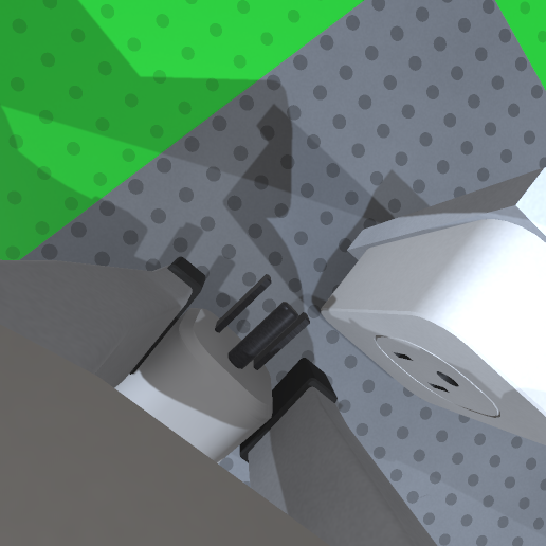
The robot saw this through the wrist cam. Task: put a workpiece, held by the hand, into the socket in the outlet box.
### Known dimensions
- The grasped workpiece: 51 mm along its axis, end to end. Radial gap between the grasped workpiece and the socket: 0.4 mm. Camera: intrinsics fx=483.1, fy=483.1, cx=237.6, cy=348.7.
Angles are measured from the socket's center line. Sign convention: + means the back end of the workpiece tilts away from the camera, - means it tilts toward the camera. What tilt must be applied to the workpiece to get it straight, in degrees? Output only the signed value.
-14
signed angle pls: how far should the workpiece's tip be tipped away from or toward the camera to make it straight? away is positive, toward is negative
+14°
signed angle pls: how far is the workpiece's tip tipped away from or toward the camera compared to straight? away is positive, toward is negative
-14°
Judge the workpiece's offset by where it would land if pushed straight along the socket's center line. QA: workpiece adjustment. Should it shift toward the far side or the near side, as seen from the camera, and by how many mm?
Far side, 14 mm
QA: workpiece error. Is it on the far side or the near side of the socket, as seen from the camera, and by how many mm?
Near side, 14 mm
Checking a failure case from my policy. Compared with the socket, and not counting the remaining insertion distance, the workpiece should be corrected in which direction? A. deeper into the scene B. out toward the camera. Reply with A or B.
A
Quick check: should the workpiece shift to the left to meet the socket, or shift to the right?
It should shift to the right.
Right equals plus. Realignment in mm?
35 mm
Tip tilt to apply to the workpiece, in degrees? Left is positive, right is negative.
+11°
